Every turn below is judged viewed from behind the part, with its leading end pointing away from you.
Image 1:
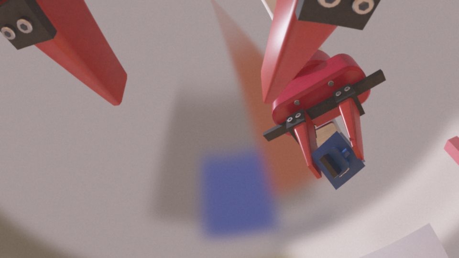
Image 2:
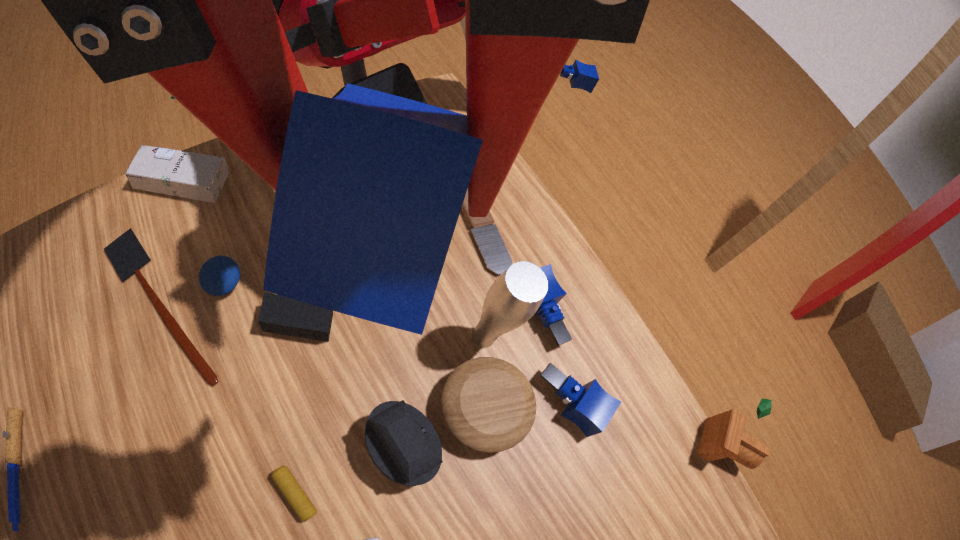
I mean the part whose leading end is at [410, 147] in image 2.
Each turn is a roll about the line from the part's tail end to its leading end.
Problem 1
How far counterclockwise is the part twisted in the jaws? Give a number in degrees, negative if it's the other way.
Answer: -17
